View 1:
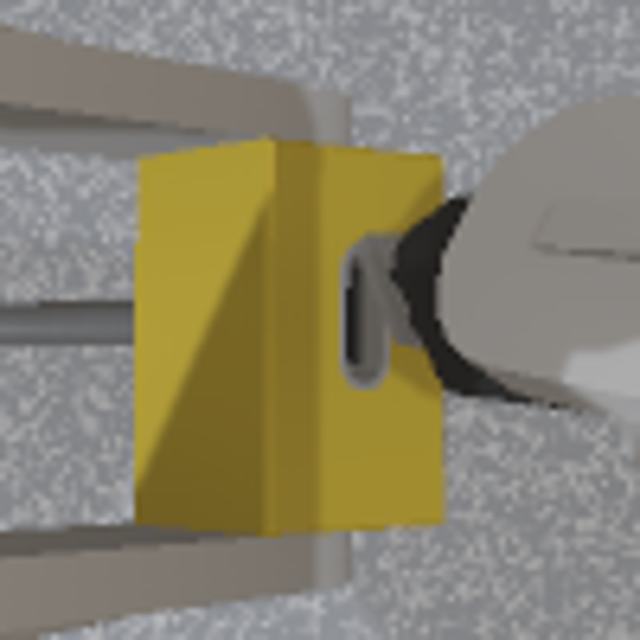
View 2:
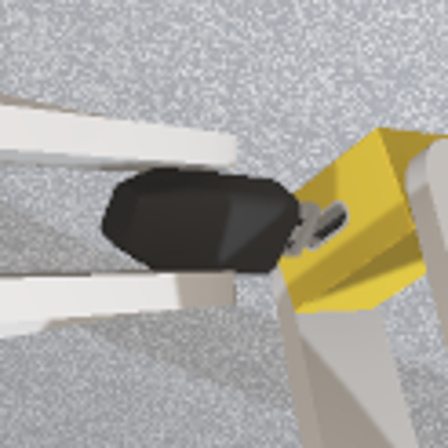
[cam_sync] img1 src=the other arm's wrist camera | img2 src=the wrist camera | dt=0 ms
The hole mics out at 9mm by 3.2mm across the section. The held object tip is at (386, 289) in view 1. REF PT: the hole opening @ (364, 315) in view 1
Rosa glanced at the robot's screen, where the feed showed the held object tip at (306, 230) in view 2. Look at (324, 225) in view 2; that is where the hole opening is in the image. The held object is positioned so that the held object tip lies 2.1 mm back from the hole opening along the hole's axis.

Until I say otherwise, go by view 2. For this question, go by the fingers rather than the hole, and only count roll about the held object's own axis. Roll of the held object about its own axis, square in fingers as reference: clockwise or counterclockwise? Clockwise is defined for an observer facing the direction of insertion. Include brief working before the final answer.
Across its tip, its midline runs from (294, 255) to (318, 204)
Square in the fingers, that would run from (305, 260) to (307, 200)
So it's rolled about 31° clockwise
So: Clockwise

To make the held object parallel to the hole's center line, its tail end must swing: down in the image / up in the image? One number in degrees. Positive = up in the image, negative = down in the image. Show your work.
Tip at (306, 230)
30 mm back along its center line: (136, 215)
If it were straight, that would be at (125, 226)
The difference has a component of 10.6 px up in the image
At about 8.37 px/mm, that's 10.6 / 8.37 = 1.3 mm
Its tail end leans asin(1.3 / 30) = 2° that way, so its tip points down in the image
So: -2

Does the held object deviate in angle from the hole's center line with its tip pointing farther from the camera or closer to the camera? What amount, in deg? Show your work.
If it were straight, the held object would be seen about 47° from end-on
It's seen about 43° from end-on
Its tail end leans 47 - 43 = 4° closer to the camera, so its tip points farther from the camera
So: 4° farther

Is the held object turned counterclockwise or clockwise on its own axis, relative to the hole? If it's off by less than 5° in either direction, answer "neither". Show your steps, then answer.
Across its tip, its midline runs from (294, 255) to (318, 204)
Matched to the hole, that would run from (286, 243) to (326, 216)
So it's rolled about 32° counterclockwise
So: Counterclockwise

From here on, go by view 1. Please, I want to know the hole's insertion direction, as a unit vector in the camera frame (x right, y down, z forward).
[-0.79, 0.00, 0.61]

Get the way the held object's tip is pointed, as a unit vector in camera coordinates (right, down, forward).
[-0.79, -0.08, 0.61]

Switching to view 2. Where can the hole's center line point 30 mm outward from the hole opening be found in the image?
(146, 221)

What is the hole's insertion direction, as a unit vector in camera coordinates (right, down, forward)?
[0.61, 0.01, 0.79]

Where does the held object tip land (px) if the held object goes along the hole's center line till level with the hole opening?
(317, 230)

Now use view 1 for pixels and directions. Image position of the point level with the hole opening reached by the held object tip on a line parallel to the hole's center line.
(366, 290)
